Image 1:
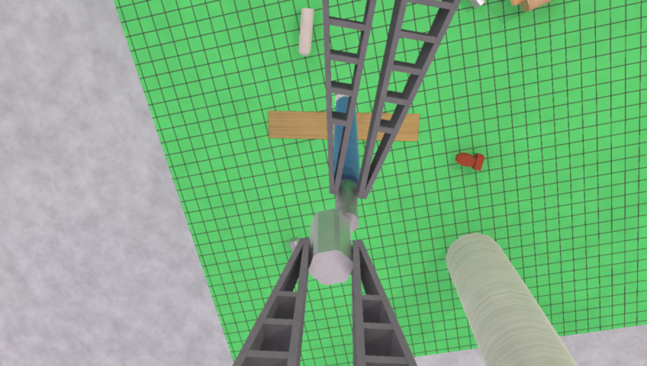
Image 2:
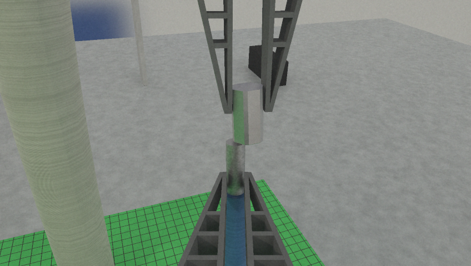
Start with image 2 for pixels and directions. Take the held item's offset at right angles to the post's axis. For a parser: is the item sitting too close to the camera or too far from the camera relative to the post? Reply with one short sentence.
It is too far from the camera.
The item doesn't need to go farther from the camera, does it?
No, it doesn't.
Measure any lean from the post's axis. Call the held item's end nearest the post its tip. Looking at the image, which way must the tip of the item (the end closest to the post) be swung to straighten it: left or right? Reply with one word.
left
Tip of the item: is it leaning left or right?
Right.
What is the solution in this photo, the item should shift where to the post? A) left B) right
A
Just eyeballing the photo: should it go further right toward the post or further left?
It should go further left.
